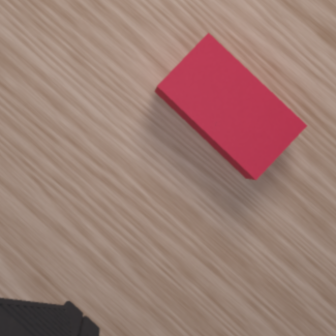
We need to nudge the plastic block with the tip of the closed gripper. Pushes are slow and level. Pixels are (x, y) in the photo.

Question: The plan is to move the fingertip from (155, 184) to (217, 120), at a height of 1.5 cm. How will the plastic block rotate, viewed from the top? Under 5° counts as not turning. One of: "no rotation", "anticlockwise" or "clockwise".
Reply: no rotation
